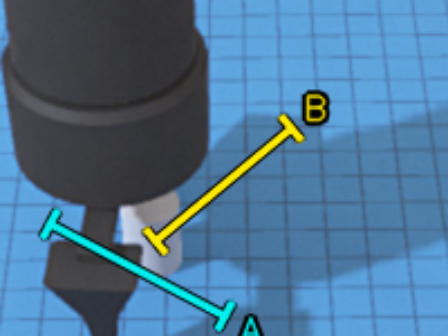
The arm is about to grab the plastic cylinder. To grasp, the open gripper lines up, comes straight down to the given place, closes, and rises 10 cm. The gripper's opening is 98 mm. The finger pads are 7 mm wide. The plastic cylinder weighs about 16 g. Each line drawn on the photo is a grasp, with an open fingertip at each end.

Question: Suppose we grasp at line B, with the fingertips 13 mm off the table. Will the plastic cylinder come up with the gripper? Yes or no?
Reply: No
